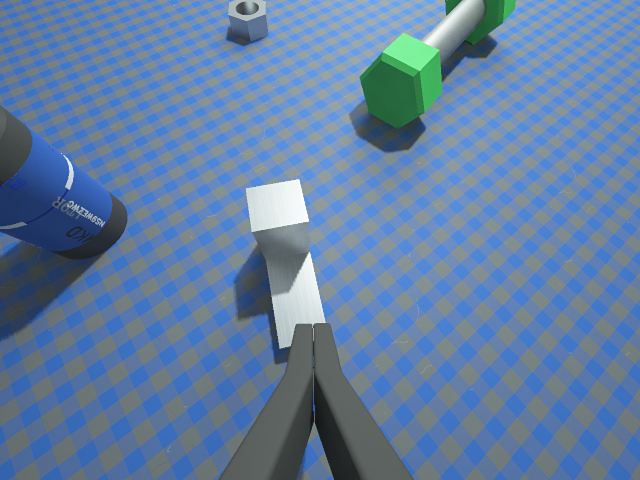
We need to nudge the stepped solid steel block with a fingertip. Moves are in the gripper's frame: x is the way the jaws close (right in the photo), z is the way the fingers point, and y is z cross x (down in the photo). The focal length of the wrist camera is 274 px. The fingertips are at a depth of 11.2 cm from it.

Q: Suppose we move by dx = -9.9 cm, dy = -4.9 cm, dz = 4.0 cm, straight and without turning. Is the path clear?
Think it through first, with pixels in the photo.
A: Path of the gripper's tip: (313, 346) to (108, 211)
Height above the table: 4.1 cm to 4.1 cm
Nothing is in the way.
Answer: Yes

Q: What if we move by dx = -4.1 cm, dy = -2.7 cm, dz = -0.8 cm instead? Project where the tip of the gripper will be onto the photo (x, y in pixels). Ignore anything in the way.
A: (194, 299)

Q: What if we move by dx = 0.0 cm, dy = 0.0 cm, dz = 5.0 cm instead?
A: (312, 290)
